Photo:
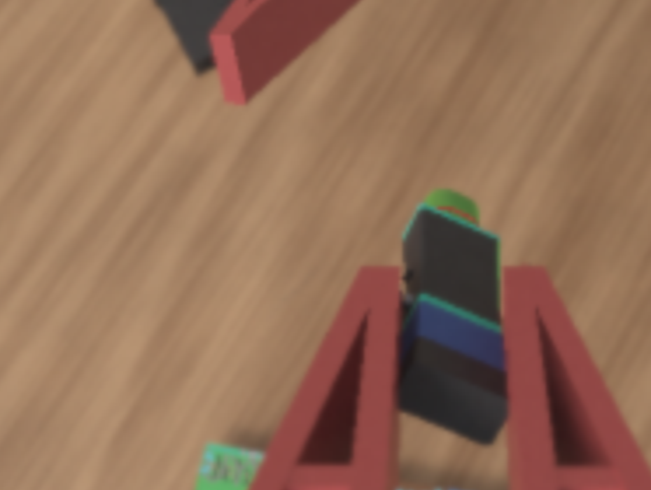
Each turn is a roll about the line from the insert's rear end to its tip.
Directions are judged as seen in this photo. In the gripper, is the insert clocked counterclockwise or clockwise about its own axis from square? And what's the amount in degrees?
Clockwise, 26 degrees
